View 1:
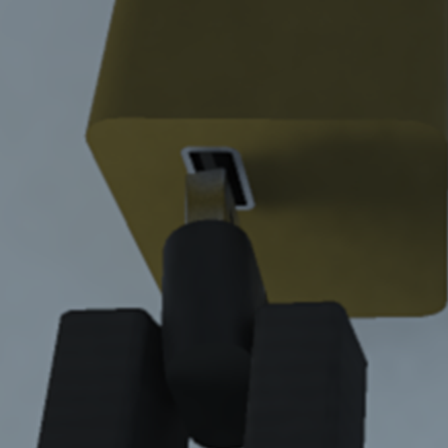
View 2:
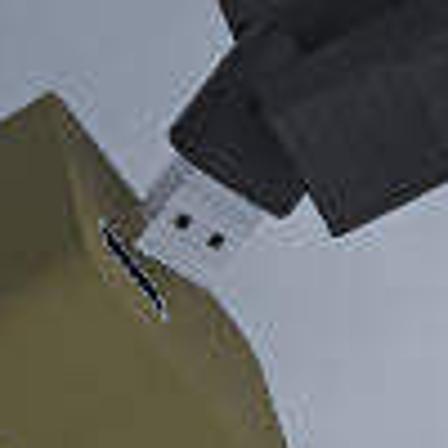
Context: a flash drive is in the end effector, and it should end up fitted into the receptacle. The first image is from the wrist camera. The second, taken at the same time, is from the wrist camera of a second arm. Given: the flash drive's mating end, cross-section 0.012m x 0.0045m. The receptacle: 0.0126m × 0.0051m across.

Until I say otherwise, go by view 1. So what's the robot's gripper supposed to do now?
Tilt the flash drive's tail end 6° to the left and 20° away from the viewer, pivoting on its leading end. Roll it 4° clockwise, as seen from its tail end. Move the flash drive 0.0009 m toward the viewer. Then push it straight in.
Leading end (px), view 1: [216, 208]
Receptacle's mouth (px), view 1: [219, 179]
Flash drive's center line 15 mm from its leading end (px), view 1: [218, 295]
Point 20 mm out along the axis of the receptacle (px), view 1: [198, 331]
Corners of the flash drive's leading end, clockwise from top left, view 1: [184, 173], [223, 166], [246, 240], [208, 247]
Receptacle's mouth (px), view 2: [133, 270]
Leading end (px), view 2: [162, 260]
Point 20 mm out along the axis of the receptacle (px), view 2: [280, 181]
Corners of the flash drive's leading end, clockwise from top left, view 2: [118, 229], [193, 273], [207, 291], [131, 247]
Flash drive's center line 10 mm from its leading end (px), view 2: [214, 192]
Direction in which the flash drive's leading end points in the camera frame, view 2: [-0.61, 0.77, 0.19]
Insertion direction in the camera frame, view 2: [-0.85, 0.50, 0.14]
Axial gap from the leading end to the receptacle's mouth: 0.0035 m
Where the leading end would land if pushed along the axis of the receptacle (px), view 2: [137, 276]
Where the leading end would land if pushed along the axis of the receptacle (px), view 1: [219, 183]
